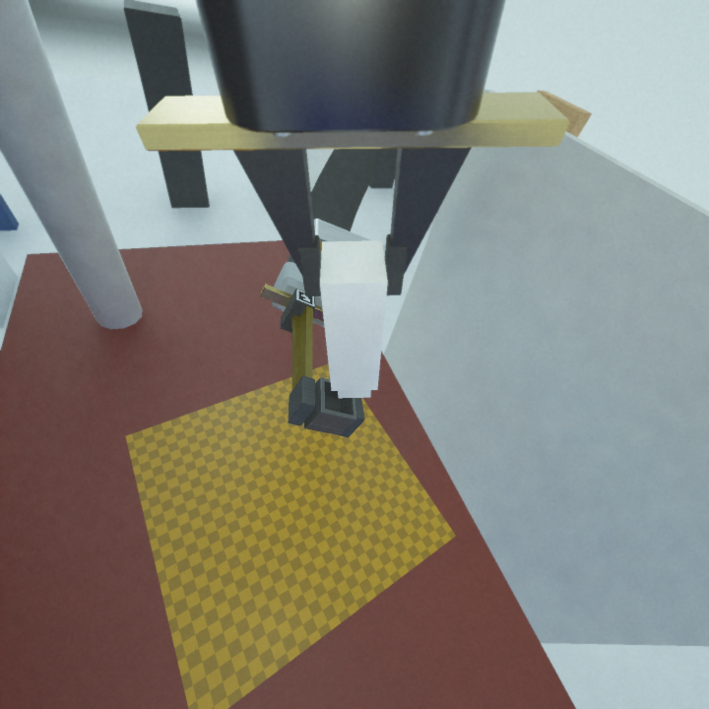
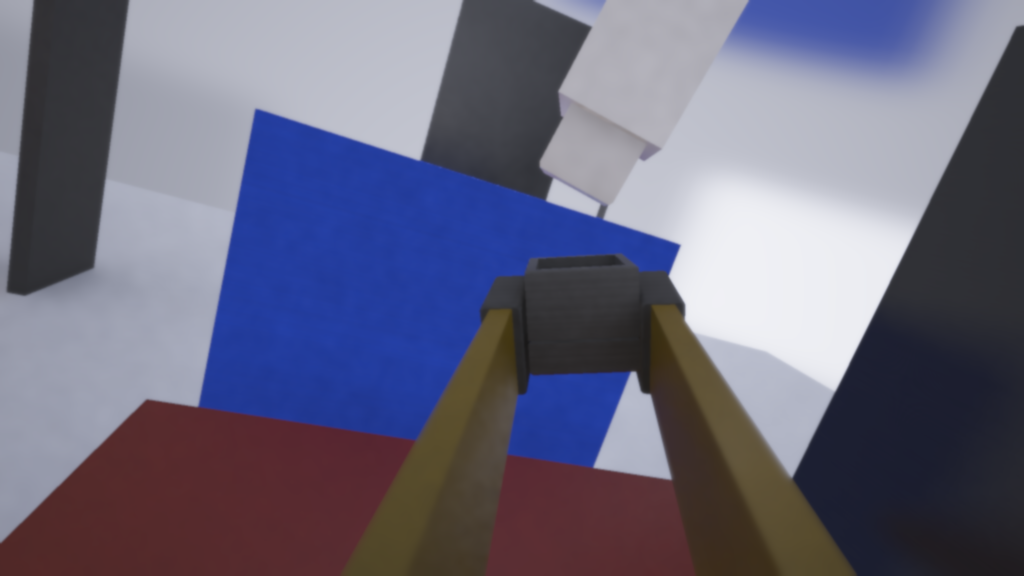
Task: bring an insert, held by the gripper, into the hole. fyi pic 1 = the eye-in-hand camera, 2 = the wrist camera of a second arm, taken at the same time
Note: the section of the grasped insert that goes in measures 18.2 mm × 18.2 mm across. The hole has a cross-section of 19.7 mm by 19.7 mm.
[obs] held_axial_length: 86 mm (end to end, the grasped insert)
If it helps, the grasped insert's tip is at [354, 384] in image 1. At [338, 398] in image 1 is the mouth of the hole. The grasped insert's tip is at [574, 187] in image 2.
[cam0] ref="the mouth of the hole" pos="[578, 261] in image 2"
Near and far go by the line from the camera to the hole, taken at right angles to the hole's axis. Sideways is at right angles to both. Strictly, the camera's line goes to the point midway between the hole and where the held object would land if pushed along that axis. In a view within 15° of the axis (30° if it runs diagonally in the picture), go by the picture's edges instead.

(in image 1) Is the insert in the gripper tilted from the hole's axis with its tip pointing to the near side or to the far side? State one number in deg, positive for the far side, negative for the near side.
+22.3
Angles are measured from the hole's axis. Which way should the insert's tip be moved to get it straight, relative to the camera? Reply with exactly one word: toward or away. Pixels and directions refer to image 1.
toward
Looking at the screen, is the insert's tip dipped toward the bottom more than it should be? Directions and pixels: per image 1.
Yes
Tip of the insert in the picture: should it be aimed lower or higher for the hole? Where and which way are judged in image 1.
higher
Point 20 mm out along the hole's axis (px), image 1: [356, 381]
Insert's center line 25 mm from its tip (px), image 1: [353, 358]
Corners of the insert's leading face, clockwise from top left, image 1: [339, 373], [368, 372], [369, 397], [339, 398]
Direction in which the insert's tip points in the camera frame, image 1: [0.01, 0.61, 0.79]
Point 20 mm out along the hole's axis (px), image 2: [574, 176]
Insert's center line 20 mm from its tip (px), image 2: [617, 109]
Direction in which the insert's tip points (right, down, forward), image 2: [-0.48, 0.86, 0.18]
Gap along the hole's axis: 17.4 mm
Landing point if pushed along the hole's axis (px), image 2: [577, 261]
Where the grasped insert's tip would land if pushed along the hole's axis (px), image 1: [339, 399]
